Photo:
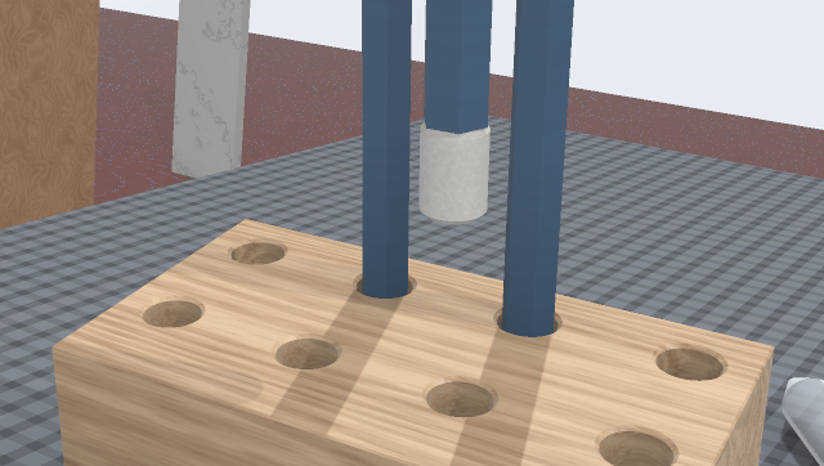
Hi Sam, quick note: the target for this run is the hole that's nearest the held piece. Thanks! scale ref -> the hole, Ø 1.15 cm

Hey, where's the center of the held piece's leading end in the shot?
x=452, y=213
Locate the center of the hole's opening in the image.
x=460, y=396
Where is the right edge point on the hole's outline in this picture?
x=494, y=398
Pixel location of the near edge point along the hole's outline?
x=459, y=414
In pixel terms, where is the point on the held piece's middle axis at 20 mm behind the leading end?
x=456, y=88
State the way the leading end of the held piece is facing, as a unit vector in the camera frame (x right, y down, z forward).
[0.02, 0.93, 0.37]
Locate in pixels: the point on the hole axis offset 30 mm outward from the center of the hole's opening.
x=465, y=236
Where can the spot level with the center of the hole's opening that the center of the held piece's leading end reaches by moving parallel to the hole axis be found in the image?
x=446, y=427
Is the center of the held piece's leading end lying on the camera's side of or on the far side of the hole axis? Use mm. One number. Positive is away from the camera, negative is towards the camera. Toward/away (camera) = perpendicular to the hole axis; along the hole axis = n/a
-9.5
